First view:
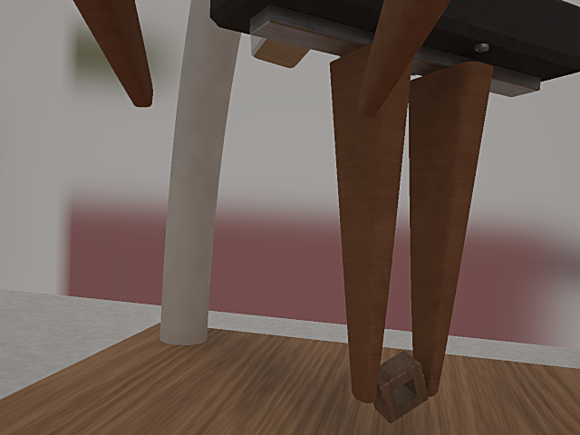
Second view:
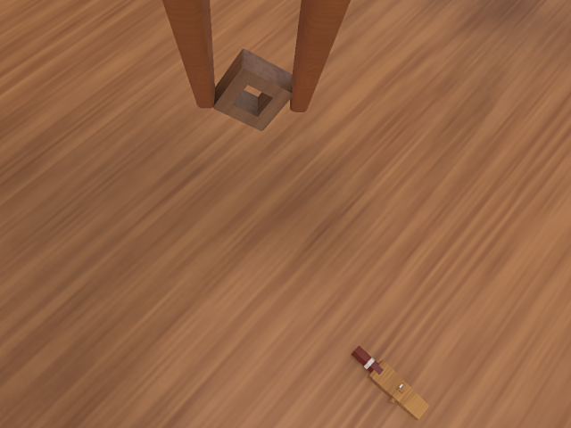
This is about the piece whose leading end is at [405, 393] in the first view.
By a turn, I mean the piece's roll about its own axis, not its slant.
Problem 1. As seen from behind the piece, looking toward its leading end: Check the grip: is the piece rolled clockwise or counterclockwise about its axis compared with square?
clockwise
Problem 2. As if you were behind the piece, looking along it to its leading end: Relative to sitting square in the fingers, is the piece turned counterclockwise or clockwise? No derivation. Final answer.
clockwise
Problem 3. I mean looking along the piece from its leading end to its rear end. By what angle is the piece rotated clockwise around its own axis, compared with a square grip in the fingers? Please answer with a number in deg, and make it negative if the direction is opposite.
-30
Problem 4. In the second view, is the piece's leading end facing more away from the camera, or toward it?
away
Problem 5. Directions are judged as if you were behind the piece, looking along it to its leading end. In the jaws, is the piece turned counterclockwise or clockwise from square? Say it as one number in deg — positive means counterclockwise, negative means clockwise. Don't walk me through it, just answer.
-30
